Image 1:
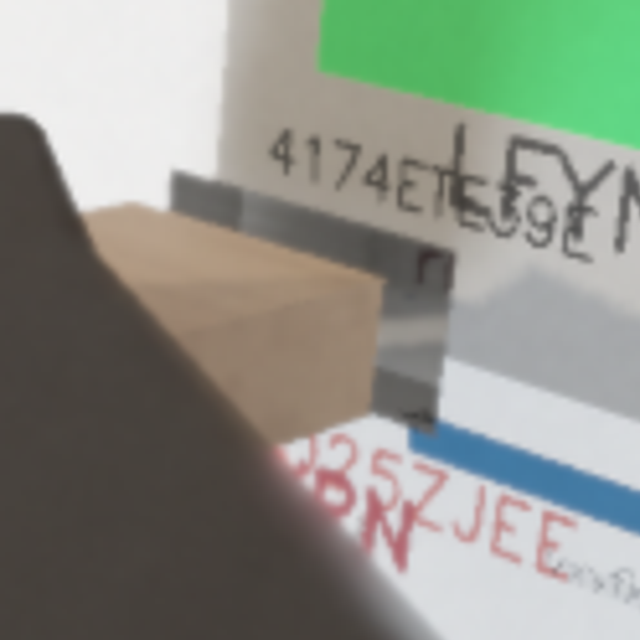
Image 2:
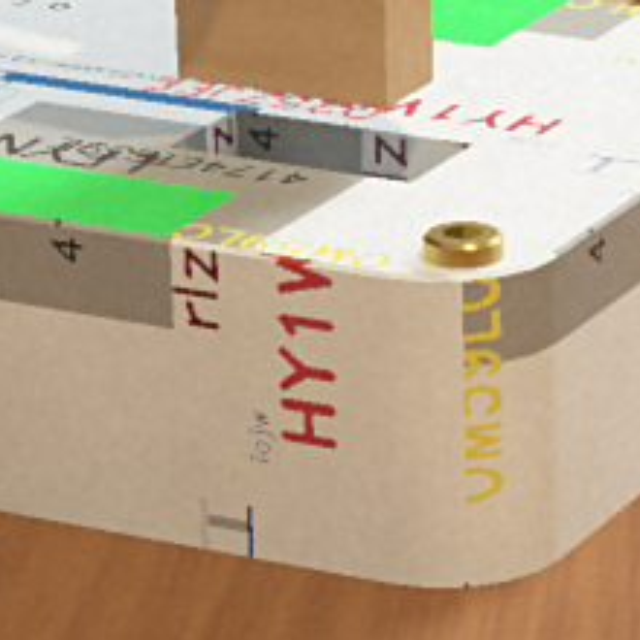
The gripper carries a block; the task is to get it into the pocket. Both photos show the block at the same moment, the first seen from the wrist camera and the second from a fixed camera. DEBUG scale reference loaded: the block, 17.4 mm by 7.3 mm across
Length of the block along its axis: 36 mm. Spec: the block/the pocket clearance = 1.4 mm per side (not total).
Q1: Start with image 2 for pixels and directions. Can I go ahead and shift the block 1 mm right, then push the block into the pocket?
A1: Yes. It's already straight, so go ahead.
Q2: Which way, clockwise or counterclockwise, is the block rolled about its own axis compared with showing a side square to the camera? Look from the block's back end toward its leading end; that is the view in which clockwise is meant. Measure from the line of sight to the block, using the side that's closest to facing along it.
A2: Clockwise
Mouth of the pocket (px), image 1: (297, 296)
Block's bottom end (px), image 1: (248, 304)
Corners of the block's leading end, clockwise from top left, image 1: (135, 199), (384, 278), (369, 416), (126, 326)
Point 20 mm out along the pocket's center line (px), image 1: (32, 367)
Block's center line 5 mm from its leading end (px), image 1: (184, 321)
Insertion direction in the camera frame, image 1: [0.76, -0.12, 0.64]
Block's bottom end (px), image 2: (305, 80)
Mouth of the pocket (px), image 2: (321, 145)
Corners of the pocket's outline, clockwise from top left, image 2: (167, 146), (235, 109), (474, 144), (411, 183)
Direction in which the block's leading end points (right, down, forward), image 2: [-0.01, 0.91, 0.42]
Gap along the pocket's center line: 5 mm
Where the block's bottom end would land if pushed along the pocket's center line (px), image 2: (307, 146)
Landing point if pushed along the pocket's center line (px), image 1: (309, 287)
